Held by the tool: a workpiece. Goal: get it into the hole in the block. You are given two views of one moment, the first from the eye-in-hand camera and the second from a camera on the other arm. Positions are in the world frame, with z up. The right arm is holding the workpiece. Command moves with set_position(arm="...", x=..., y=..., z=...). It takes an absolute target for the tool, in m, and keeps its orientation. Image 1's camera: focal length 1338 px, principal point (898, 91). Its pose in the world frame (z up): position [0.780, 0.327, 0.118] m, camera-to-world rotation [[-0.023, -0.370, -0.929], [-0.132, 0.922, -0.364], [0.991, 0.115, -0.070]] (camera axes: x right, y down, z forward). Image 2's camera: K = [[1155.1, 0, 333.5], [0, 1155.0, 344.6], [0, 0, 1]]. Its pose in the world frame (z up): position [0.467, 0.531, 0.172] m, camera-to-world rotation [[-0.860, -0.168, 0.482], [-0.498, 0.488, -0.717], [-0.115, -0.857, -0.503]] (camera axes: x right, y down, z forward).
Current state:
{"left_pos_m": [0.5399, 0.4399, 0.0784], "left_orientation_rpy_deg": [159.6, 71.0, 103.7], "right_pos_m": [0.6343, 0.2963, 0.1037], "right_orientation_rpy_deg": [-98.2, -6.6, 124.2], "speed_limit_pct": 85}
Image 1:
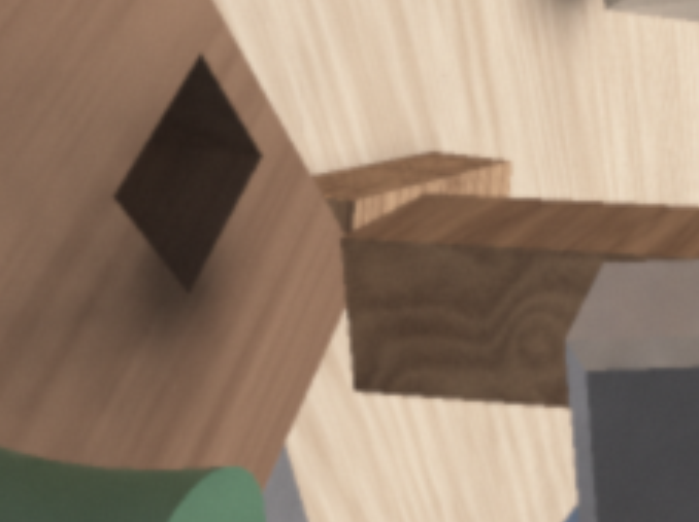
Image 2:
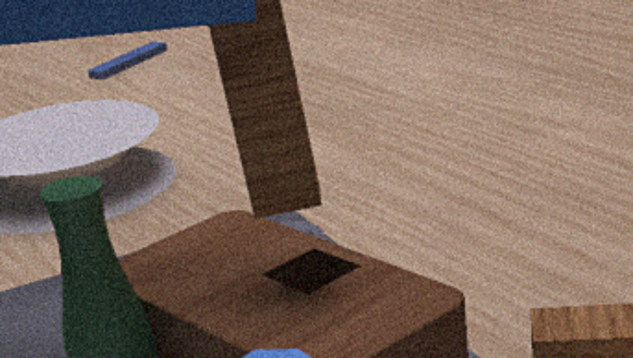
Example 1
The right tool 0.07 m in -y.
set_position(arm="right", x=0.6343, y=0.2263, z=0.1037)
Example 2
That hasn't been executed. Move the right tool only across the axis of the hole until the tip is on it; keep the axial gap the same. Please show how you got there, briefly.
Now at [0.6343, 0.2963, 0.1037]
Move by [0.0024, -0.0097, 0.0000]
x: 0.6343 + 0.0024 = 0.6367
y: 0.2963 - 0.0097 = 0.2866
z: 0.1037 + 0.0000 = 0.1037
Final answer: set_position(arm="right", x=0.6367, y=0.2866, z=0.1037)
